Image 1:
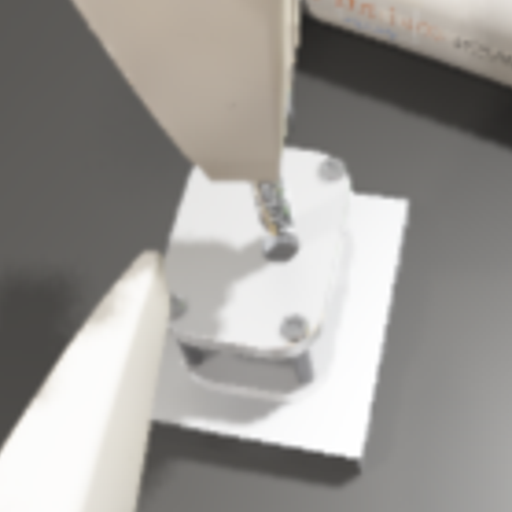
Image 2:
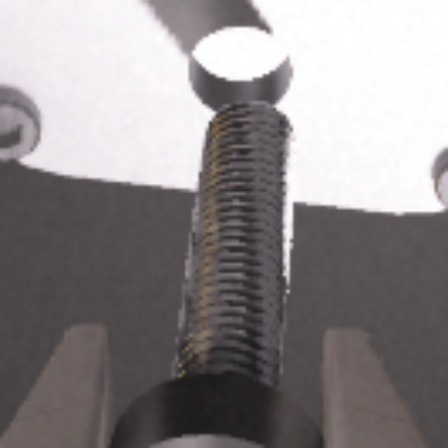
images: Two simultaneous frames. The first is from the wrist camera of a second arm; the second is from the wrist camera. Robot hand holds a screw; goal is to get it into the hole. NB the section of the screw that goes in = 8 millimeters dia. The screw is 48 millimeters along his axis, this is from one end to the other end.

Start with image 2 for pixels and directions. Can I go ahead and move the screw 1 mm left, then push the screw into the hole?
Not yet. Swing the screw's rear end 3.5° right, pivoting on its tip. Then make that move, and slide it straight in.

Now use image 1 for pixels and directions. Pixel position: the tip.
(278, 221)

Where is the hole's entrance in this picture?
(280, 246)

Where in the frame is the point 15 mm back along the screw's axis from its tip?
(270, 188)

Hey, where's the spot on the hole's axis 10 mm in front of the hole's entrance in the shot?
(275, 224)

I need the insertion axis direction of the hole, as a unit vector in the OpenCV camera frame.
[0.03, 0.47, 0.88]

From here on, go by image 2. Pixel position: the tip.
(250, 137)

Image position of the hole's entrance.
(240, 72)

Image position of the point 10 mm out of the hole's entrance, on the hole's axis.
(240, 135)

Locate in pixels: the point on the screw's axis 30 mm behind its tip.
(228, 362)

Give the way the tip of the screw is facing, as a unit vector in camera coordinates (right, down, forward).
[0.07, -0.63, 0.77]

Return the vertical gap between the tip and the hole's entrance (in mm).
10 mm

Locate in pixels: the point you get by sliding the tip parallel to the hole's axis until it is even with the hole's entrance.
(250, 77)

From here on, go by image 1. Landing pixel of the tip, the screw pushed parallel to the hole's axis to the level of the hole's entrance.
(282, 242)
